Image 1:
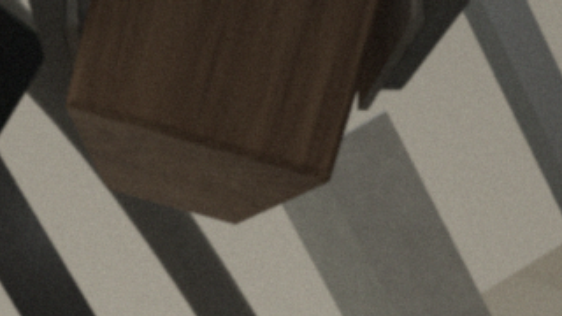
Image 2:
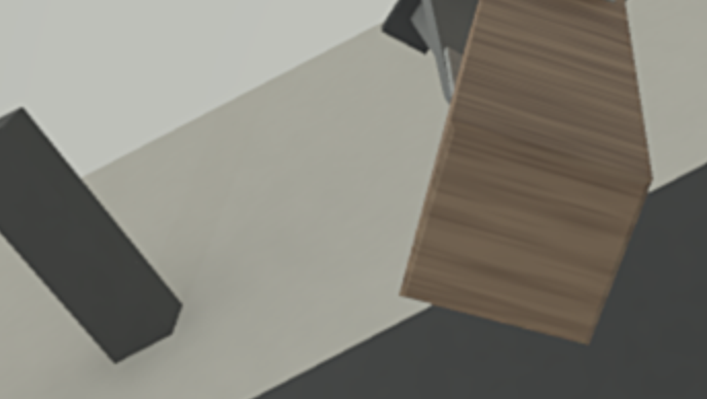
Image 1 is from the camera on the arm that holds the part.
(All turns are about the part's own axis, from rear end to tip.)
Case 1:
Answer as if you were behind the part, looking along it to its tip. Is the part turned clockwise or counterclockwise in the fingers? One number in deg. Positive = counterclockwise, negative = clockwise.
-16
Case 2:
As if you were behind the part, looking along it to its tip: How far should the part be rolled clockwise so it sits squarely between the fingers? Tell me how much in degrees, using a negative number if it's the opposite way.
-16
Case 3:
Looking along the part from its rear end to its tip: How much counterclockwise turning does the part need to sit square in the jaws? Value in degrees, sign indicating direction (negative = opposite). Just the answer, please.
16
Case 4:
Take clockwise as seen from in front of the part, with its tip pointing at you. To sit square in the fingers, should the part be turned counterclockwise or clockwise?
clockwise
